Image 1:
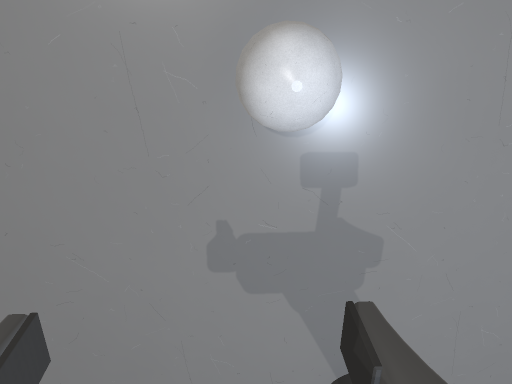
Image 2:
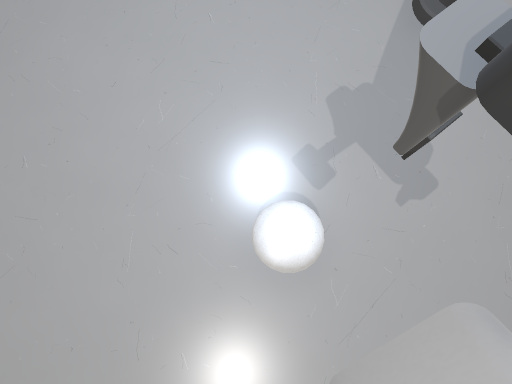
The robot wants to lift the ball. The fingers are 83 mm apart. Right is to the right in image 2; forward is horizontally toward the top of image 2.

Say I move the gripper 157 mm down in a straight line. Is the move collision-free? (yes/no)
yes
